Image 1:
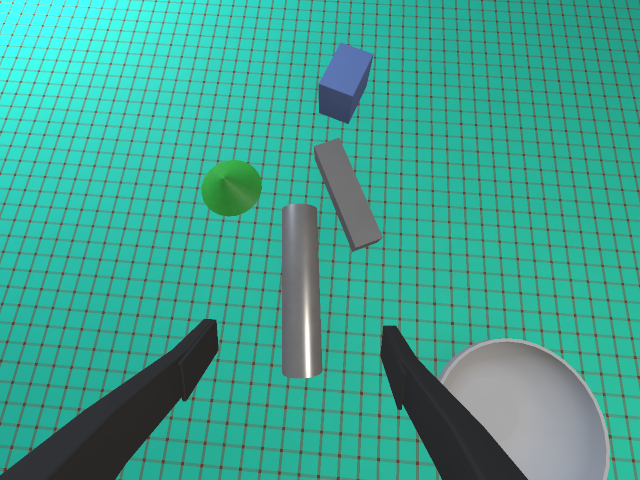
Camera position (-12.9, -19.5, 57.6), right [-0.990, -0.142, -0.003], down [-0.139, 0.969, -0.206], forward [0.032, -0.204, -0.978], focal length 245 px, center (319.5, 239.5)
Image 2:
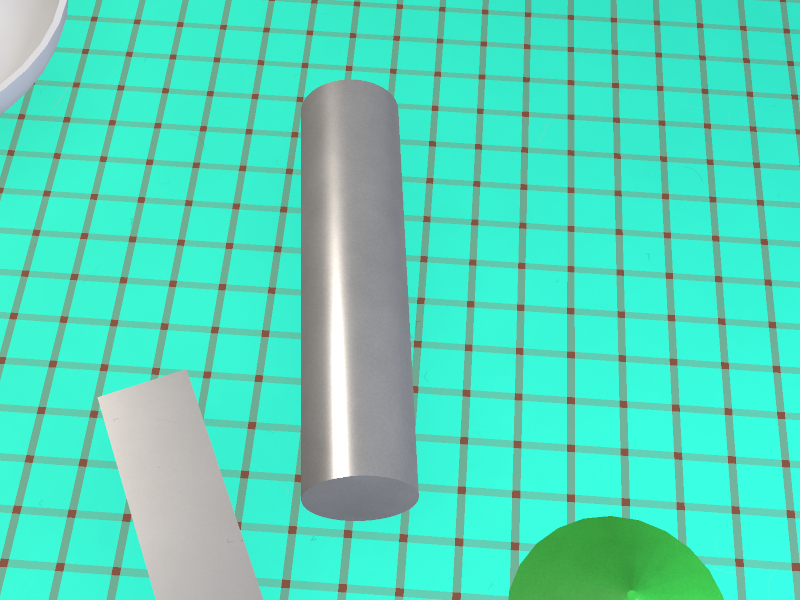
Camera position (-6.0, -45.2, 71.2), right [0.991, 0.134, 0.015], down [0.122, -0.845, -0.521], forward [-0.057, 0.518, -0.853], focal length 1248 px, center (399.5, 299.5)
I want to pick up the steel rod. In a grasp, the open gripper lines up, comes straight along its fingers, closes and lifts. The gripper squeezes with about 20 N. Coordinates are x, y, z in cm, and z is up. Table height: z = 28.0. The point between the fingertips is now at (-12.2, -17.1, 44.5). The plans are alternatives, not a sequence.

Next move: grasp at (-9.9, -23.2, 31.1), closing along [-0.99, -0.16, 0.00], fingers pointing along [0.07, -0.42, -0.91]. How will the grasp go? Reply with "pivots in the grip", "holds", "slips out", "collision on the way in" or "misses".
slips out

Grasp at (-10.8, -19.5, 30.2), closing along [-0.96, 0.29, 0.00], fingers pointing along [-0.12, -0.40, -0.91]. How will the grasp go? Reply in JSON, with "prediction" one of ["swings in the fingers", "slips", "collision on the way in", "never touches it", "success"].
{"prediction": "slips"}

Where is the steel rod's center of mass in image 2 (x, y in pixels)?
(354, 287)

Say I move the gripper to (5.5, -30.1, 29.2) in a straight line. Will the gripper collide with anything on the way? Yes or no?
Yes

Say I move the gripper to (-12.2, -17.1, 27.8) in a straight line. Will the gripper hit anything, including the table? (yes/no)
yes

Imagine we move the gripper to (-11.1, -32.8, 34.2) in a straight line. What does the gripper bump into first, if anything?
Nothing

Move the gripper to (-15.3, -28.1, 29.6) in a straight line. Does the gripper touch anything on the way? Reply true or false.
true
